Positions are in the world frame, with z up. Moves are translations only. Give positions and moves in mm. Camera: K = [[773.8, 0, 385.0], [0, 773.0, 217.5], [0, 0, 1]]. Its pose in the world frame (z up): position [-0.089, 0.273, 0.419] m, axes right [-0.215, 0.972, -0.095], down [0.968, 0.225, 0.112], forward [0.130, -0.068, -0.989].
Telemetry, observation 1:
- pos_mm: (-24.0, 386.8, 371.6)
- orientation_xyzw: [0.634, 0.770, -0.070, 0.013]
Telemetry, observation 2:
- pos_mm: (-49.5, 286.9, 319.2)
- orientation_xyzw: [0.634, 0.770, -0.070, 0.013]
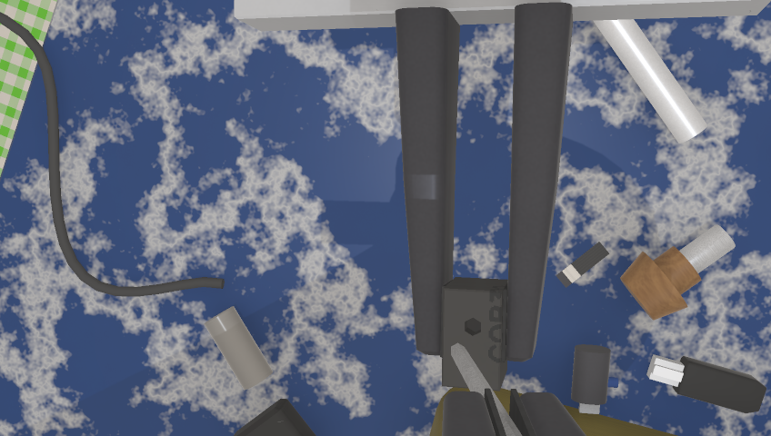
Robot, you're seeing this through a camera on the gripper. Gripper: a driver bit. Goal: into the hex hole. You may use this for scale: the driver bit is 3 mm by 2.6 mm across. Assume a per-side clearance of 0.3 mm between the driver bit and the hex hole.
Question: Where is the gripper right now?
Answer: (-49.5, 286.9, 319.2)

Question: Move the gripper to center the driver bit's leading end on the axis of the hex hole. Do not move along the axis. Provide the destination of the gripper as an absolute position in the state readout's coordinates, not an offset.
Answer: (-53.1, 288.1, 319.4)
